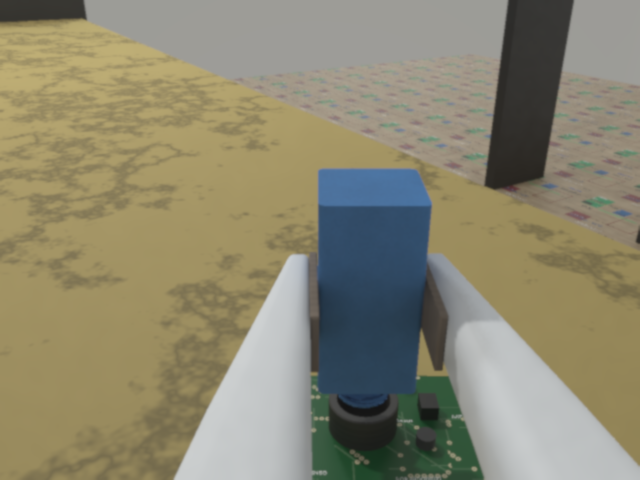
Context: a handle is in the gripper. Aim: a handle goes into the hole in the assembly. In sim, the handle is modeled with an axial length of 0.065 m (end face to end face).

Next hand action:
Move the handle 8 mm to the far side. Then push it straight in.
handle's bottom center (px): [362, 391]
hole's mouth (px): [363, 398]
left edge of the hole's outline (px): [336, 396]
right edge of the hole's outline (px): [390, 400]
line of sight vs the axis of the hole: 50 degrees
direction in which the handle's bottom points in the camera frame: [0.00, 0.90, 0.43]
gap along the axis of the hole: 9 mm
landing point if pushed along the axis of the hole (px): [361, 415]
